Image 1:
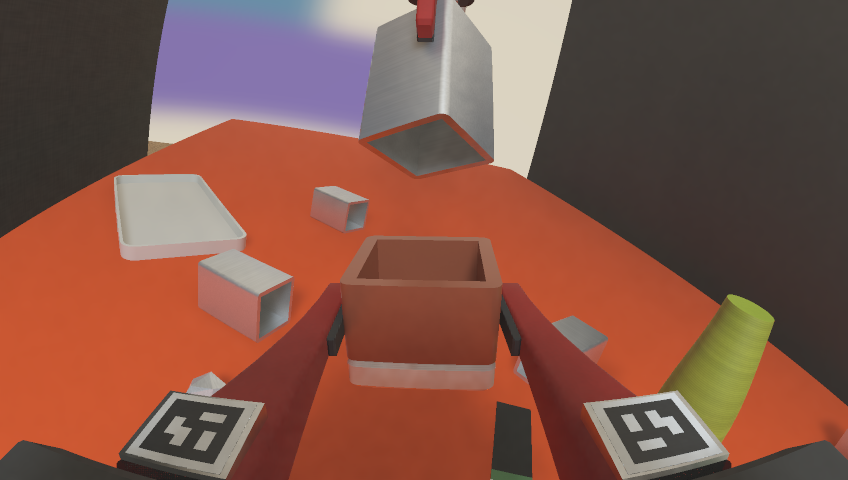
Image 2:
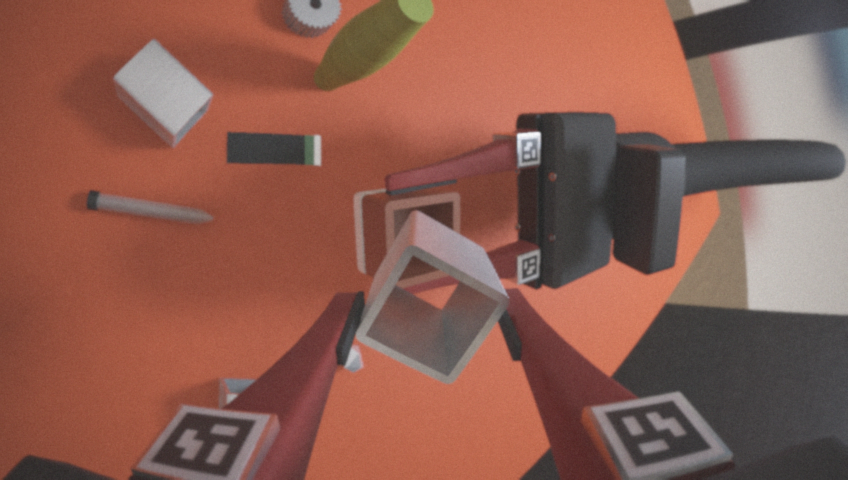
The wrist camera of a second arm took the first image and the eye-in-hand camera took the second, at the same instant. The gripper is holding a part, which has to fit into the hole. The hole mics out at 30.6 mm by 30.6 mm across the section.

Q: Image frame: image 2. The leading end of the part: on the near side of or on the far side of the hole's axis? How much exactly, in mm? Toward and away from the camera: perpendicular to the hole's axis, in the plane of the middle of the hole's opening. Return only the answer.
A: Near side, 15 mm
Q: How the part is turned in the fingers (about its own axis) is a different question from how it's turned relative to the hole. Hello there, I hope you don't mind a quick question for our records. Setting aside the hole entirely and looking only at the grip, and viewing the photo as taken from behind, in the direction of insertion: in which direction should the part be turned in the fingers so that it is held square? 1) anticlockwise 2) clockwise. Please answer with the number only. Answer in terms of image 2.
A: 1
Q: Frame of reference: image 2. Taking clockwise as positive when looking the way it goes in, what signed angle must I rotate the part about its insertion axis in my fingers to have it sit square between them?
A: -31°
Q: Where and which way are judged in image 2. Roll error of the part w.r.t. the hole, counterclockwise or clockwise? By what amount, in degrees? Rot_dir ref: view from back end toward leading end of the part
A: Clockwise, 31 degrees
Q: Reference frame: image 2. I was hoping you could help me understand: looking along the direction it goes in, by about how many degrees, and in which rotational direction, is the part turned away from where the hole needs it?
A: 31° clockwise
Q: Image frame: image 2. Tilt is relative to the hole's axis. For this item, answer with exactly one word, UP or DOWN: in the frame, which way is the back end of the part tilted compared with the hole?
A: DOWN
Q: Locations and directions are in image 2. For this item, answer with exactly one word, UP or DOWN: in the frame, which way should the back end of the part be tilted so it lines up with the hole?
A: UP
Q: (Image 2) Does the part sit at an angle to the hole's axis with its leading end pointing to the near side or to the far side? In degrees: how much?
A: Far side, 32 degrees
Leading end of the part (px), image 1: (427, 150)
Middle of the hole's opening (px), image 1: (424, 257)
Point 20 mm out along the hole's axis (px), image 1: (424, 183)
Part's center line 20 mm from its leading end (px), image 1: (431, 95)
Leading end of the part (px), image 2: (429, 265)
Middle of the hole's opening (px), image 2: (425, 240)
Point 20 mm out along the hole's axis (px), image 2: (454, 251)
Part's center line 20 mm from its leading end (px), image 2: (430, 284)
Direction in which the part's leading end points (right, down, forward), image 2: [0.00, -0.25, 0.97]
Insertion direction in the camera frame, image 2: [-0.57, -0.22, 0.79]
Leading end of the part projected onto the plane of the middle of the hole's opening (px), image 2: (391, 247)
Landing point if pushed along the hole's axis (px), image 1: (427, 238)
